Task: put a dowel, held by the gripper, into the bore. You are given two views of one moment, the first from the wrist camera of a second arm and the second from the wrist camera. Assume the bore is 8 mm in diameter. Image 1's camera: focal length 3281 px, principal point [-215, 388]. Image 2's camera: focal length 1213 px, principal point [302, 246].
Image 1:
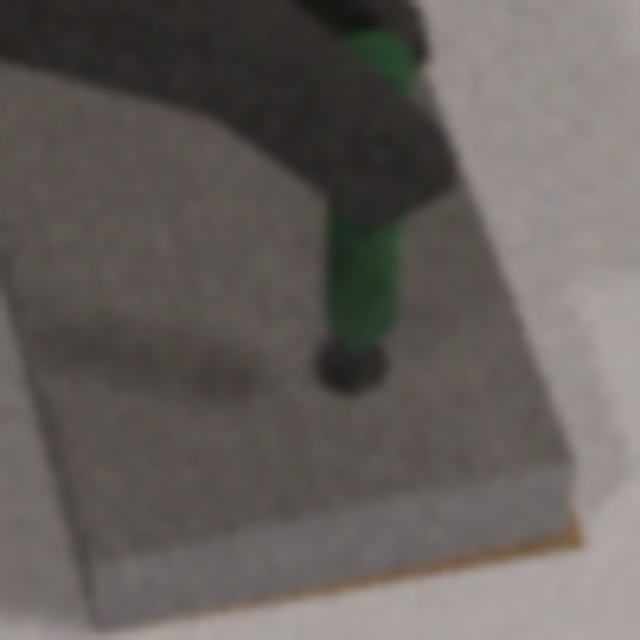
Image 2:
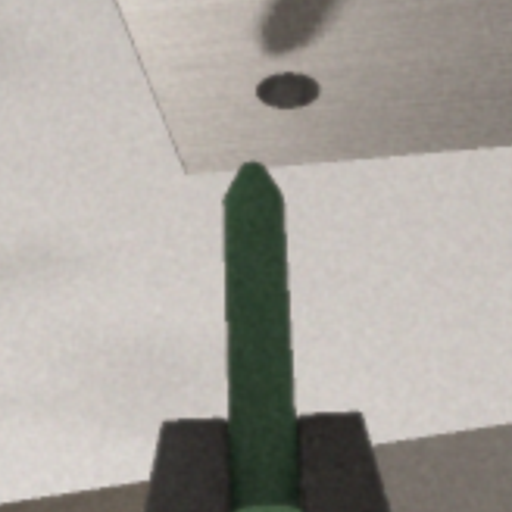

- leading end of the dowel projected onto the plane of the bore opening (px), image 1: [356, 400]
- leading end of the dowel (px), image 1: [359, 339]
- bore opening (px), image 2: [288, 91]
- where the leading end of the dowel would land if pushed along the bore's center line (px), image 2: [251, 92]
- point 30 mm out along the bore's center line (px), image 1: [357, 185]

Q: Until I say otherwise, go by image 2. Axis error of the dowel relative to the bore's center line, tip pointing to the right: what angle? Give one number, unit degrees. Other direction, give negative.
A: -1.2
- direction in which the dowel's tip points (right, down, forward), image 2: [-0.05, -0.89, 0.45]
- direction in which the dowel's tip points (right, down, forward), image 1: [0.12, 0.57, 0.81]
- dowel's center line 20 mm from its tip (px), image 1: [364, 215]
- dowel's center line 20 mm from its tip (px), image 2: [258, 321]
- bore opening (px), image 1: [349, 362]
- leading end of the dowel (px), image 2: [252, 167]

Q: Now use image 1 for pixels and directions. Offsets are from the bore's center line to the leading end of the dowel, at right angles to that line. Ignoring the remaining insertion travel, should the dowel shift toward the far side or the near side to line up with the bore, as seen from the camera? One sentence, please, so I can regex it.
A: It should shift toward the far side.

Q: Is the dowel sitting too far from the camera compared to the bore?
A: No

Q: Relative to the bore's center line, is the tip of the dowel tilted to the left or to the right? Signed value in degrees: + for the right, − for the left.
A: 0.3
